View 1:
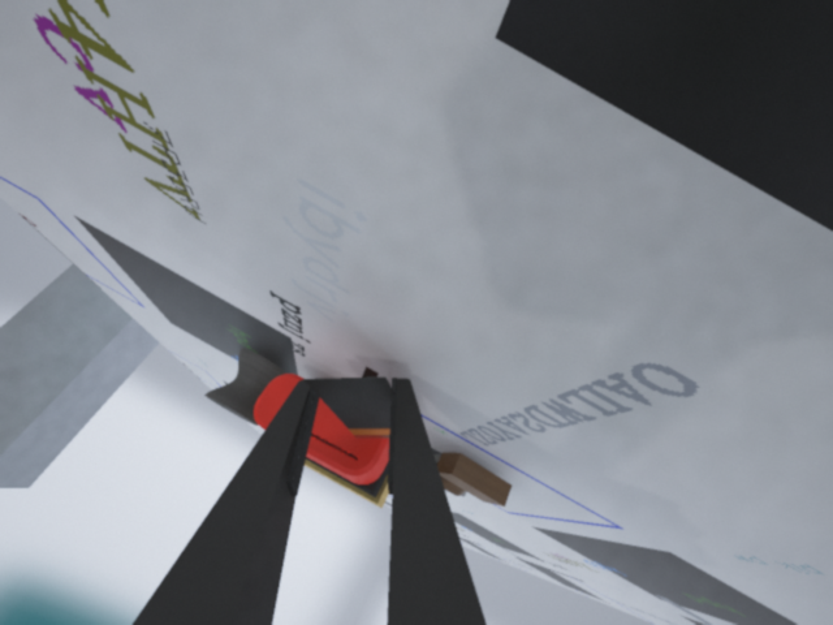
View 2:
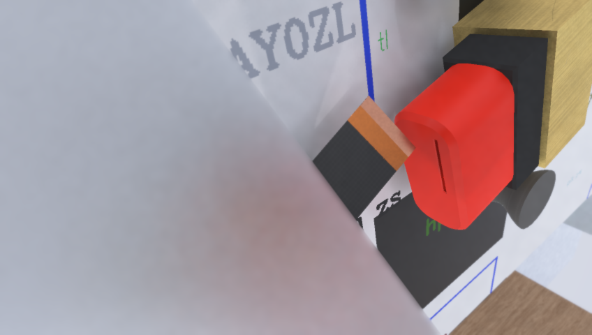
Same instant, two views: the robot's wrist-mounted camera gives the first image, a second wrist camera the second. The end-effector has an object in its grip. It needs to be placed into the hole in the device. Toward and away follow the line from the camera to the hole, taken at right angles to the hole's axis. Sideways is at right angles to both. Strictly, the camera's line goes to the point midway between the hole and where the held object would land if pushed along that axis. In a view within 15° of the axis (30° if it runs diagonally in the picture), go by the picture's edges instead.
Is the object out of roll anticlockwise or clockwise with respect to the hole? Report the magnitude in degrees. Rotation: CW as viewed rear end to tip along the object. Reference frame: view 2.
Anticlockwise, 23°

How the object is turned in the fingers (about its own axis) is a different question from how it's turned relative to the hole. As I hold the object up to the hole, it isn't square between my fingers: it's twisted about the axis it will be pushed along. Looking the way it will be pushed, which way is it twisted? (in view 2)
Clockwise

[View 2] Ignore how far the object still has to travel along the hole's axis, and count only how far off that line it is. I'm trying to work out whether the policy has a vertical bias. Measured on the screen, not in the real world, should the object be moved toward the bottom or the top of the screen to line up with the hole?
Bottom

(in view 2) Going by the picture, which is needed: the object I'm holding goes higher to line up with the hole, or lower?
lower

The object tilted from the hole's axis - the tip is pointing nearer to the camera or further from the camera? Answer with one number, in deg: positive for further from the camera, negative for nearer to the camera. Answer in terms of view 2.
-10

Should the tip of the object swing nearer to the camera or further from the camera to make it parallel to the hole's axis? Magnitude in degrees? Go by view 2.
Further, 10°

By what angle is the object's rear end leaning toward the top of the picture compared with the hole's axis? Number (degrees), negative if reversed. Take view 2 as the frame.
-7

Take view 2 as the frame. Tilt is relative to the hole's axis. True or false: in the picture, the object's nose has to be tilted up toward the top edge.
False
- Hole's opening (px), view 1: [330, 444]
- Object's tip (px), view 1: [386, 437]
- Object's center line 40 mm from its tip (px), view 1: [354, 393]
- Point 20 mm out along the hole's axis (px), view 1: [319, 431]
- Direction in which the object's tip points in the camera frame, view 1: [0.17, 0.57, 0.80]
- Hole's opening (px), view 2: [440, 168]
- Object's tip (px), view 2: [392, 122]
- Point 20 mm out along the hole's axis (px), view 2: [398, 208]
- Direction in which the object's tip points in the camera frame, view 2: [0.65, -0.75, 0.09]
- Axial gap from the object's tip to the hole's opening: 4 mm
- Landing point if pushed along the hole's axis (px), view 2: [402, 114]
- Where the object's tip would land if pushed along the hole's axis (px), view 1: [387, 440]

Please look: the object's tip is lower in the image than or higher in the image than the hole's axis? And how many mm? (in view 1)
Higher, 2 mm
